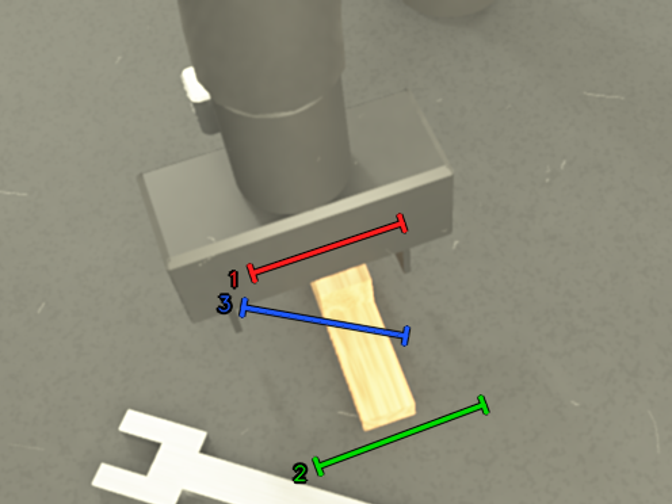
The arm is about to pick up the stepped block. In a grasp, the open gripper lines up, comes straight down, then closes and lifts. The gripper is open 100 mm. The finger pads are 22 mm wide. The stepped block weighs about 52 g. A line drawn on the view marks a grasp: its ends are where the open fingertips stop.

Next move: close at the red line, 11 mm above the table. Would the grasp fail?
No
